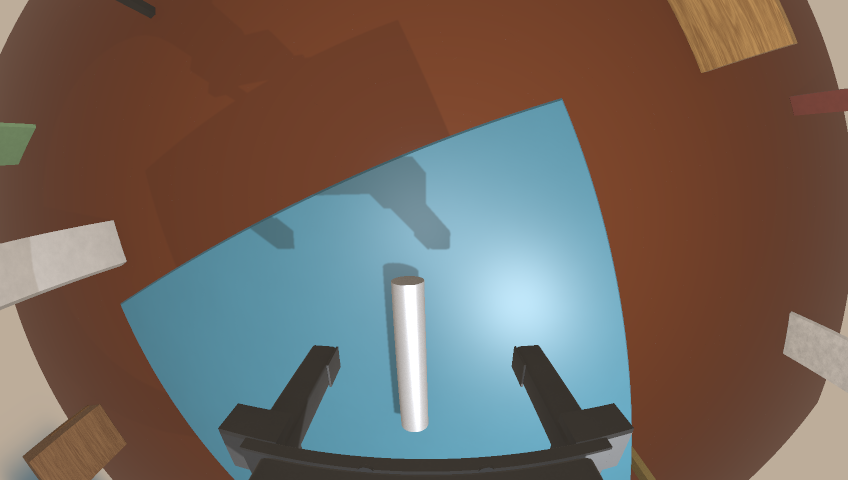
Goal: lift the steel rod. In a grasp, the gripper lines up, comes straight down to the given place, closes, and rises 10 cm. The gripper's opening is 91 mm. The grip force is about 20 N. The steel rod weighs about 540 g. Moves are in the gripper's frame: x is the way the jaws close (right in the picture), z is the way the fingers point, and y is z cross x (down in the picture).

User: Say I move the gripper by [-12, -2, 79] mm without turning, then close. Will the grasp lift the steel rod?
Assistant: No.

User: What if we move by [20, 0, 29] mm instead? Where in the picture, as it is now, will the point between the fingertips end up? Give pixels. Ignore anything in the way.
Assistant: [459, 334]

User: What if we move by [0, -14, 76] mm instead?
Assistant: [426, 288]

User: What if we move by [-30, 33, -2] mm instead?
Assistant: [372, 408]

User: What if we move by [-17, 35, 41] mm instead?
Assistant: [401, 372]

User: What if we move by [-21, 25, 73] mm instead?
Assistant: [398, 337]

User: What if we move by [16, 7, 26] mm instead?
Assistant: [452, 347]

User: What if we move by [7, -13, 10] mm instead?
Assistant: [439, 329]

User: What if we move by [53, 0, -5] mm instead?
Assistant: [528, 360]
